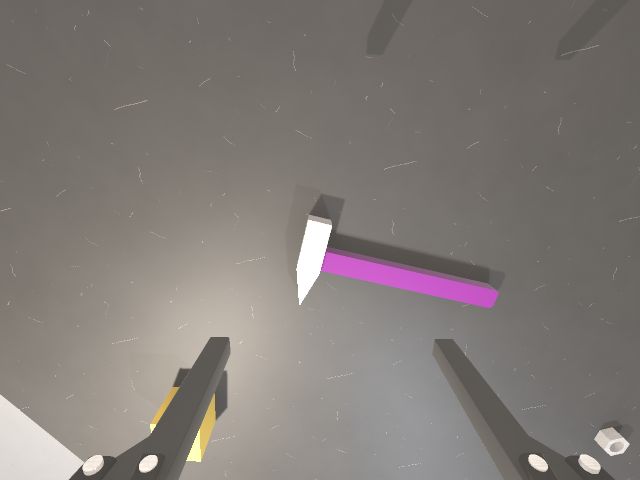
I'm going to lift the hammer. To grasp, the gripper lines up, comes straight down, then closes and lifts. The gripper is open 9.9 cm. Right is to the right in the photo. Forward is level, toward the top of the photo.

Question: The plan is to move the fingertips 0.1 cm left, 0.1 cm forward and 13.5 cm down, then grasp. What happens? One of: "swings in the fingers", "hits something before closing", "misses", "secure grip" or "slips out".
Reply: secure grip

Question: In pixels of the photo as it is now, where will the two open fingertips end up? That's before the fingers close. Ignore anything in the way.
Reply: (268, 251) and (375, 252)

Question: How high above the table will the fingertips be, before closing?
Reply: 1.2 cm
